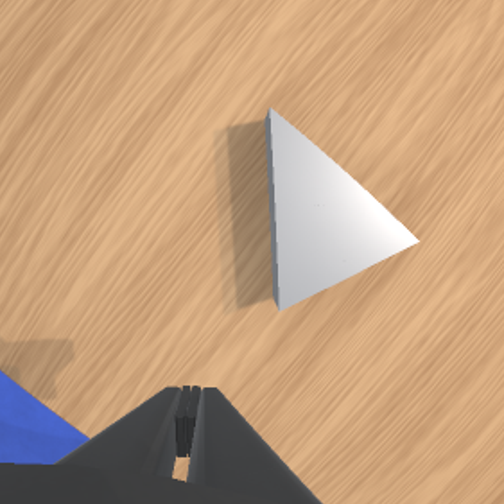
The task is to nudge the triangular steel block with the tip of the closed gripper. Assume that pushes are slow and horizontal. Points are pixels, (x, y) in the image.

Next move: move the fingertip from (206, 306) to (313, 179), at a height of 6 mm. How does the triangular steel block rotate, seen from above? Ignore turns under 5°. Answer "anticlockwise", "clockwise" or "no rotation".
clockwise
